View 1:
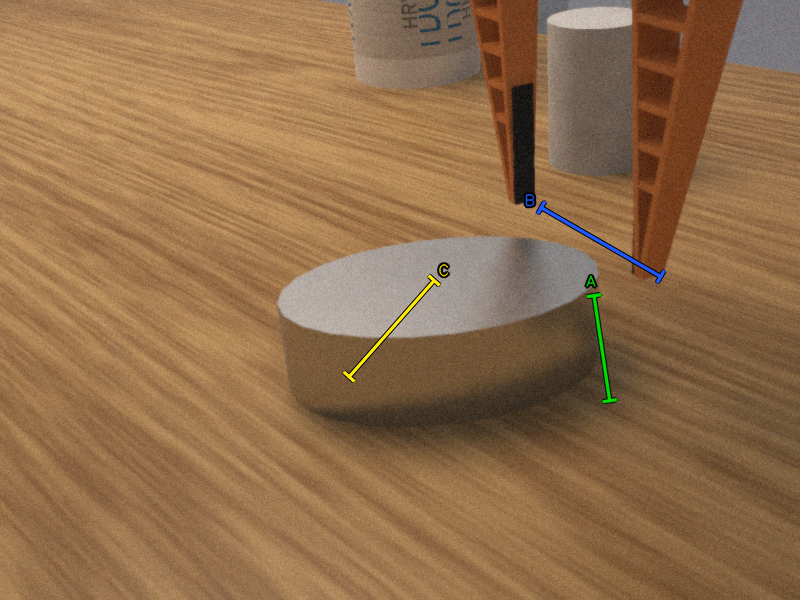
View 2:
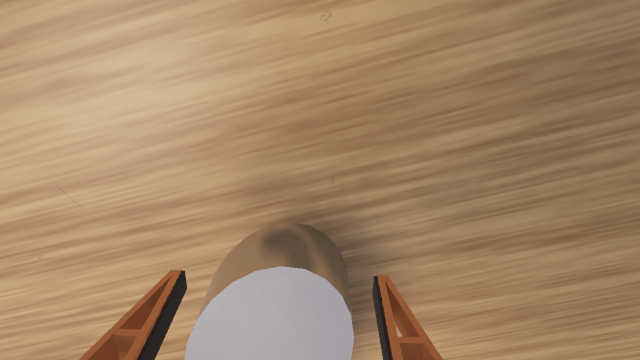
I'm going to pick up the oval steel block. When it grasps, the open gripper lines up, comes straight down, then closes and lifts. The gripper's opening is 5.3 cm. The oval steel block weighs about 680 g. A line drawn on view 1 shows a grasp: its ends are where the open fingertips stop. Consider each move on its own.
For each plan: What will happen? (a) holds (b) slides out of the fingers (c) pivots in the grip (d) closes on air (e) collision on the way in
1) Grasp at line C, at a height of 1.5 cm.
e
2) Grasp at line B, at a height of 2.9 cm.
d
